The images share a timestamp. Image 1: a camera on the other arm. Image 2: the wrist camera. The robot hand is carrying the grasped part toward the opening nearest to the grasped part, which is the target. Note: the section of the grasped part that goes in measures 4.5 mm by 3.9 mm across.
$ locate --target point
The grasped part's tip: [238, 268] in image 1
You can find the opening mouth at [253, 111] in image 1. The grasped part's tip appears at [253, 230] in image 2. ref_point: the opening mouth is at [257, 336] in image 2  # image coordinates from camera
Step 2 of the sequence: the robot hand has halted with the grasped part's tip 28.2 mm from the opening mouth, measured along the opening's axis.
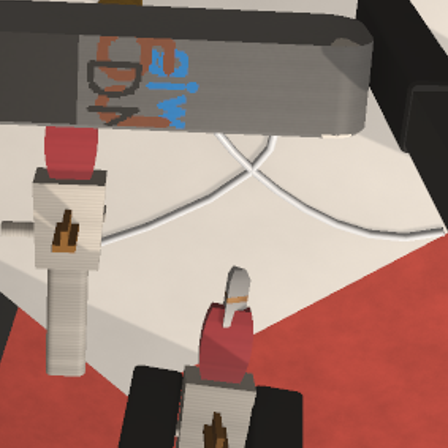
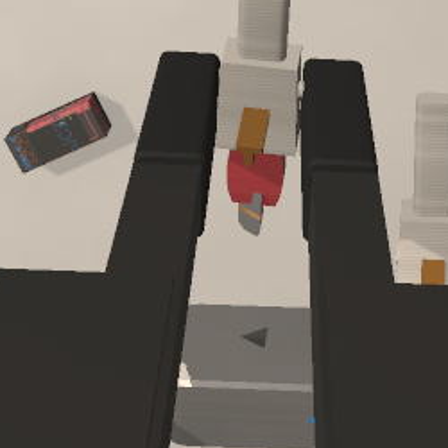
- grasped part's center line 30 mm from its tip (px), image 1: [212, 424]
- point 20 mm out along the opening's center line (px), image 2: [251, 251]
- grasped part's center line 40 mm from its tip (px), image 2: [262, 40]
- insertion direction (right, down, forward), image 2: [0.00, 0.85, 0.53]
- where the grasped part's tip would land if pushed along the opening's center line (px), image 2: [261, 353]
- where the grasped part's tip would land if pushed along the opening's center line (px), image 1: [248, 119]
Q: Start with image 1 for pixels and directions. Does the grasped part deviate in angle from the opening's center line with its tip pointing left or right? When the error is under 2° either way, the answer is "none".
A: right
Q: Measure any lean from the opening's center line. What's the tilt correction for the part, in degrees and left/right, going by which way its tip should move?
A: 5° left
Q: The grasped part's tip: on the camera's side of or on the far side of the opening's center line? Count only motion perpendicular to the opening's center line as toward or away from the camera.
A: camera's side
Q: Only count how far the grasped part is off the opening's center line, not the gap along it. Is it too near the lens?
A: Yes
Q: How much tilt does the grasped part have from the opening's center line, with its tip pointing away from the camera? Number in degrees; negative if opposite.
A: 7
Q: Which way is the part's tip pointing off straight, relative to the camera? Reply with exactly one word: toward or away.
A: away
